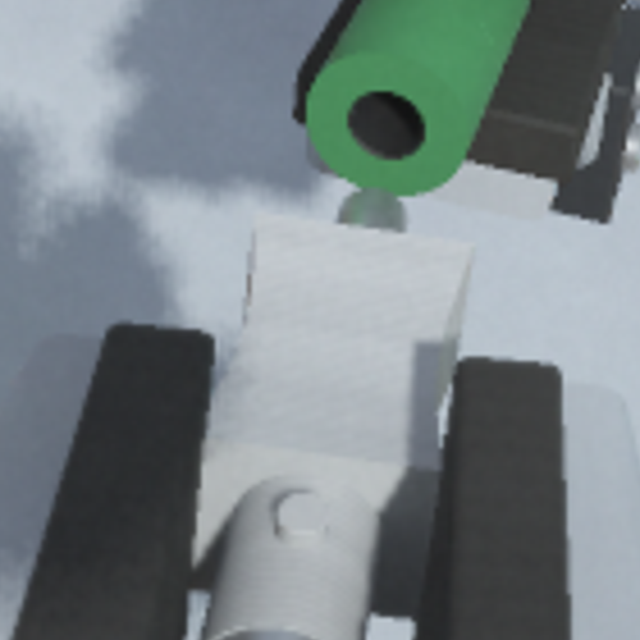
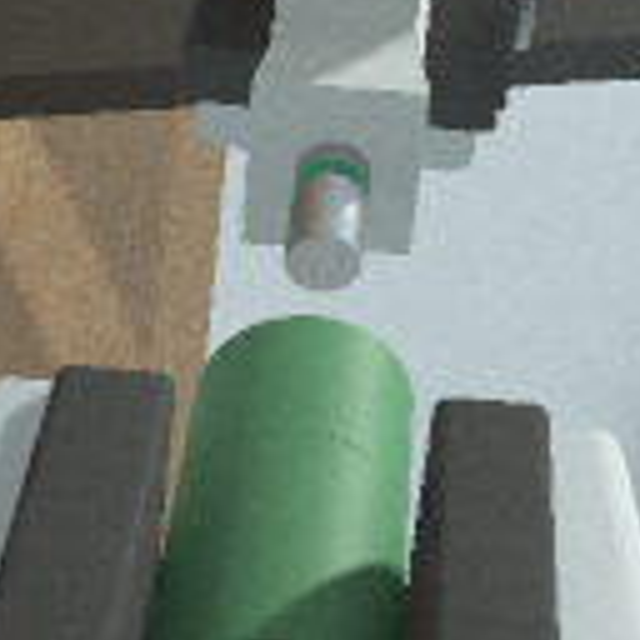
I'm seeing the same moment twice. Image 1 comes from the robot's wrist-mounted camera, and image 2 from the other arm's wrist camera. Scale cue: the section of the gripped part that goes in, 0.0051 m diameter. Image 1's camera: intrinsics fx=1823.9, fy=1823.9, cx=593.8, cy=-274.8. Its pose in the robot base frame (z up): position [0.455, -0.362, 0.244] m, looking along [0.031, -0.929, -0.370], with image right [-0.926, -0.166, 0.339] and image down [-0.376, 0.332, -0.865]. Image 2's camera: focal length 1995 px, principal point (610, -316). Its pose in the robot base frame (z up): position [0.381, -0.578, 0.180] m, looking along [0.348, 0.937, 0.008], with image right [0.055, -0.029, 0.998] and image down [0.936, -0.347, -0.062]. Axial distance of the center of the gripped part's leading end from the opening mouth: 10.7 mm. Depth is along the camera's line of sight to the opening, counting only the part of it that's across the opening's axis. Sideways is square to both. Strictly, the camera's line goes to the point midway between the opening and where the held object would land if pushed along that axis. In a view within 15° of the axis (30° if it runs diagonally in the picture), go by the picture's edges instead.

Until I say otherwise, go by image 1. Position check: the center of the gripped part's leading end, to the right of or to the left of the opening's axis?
Right
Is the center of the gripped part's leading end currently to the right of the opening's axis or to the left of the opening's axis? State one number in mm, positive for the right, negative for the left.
2
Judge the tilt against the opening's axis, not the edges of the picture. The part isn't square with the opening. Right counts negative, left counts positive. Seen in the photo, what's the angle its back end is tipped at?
-8.6°
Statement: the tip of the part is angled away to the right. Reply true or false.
false
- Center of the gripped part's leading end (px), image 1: (373, 214)
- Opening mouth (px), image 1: (386, 125)
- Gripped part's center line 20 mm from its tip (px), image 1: (329, 420)
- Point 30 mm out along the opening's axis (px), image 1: (251, 394)
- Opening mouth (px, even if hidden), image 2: (304, 405)
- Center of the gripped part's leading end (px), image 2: (322, 265)
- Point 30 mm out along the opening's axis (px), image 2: (338, 128)
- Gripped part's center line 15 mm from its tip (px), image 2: (340, 109)
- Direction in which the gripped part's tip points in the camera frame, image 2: [0.04, 0.49, -0.87]
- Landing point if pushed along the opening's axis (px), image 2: (309, 376)
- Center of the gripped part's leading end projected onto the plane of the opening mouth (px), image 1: (413, 131)
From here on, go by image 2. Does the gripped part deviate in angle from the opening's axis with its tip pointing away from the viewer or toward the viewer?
Away
